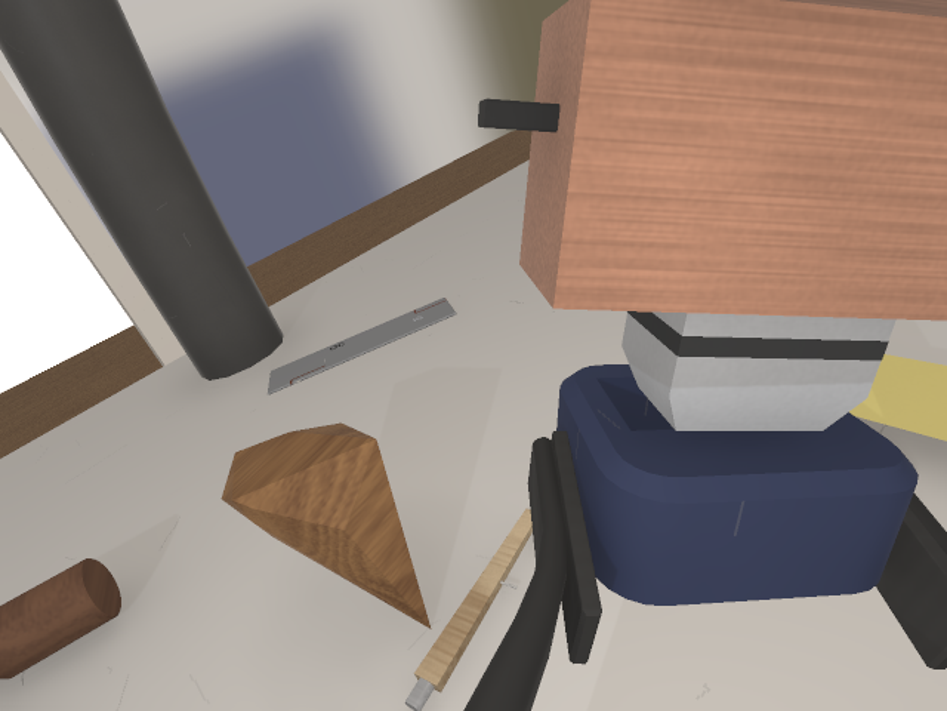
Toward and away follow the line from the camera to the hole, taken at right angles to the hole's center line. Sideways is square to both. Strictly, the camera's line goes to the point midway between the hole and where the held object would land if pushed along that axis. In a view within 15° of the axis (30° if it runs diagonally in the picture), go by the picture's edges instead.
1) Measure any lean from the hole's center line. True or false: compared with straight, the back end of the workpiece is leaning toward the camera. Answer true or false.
false
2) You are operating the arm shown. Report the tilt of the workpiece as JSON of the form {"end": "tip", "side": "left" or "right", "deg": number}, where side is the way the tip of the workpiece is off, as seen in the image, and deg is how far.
{"end": "tip", "side": "left", "deg": 2.4}
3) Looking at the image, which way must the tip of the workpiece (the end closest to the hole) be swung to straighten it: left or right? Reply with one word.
right
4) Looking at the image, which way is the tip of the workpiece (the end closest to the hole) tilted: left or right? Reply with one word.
left
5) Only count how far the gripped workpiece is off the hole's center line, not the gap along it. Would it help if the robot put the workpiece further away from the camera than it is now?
Yes
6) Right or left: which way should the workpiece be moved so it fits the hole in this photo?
left
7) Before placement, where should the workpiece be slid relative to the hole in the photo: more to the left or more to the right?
It should be slid more to the left.
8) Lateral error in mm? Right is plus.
4.0 mm
